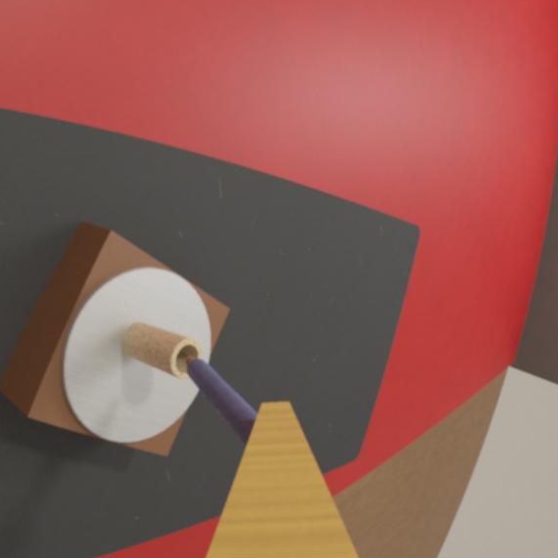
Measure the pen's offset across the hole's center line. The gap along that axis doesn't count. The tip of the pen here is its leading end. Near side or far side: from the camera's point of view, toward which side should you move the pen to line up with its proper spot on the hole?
Far side
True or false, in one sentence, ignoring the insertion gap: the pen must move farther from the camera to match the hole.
True, it must move farther from the camera.
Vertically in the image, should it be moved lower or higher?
Lower
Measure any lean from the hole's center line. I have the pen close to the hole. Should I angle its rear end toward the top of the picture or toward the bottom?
Top
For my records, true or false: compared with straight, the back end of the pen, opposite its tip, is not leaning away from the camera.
True
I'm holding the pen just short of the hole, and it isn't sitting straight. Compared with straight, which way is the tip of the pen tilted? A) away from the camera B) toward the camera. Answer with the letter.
A
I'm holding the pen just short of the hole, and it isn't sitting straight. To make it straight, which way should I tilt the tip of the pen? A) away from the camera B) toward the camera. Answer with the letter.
B
